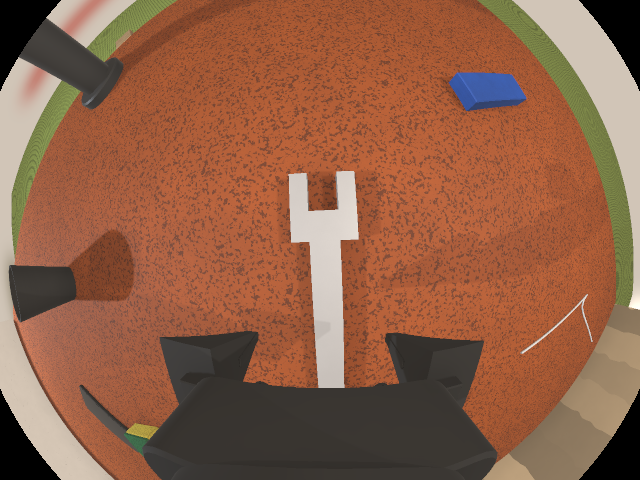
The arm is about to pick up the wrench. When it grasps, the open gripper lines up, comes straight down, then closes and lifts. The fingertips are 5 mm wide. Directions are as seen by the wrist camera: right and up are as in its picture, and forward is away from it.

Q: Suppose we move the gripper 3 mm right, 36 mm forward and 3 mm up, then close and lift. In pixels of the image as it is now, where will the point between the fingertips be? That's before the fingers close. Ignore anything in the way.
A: [326, 312]

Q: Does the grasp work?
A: No.
